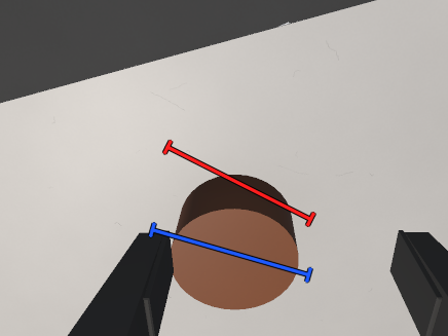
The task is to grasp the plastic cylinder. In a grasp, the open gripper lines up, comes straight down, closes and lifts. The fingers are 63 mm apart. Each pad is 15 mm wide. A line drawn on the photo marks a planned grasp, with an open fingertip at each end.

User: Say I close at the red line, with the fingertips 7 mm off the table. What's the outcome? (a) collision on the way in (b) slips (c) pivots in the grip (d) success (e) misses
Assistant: b
